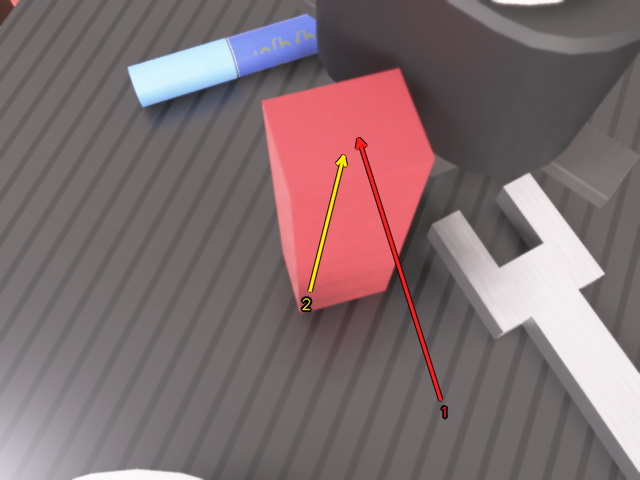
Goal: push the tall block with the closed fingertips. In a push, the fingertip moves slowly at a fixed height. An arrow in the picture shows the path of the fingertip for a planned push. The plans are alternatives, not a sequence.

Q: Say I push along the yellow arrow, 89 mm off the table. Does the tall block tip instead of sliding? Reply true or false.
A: true

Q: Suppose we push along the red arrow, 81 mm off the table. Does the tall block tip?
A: Yes.
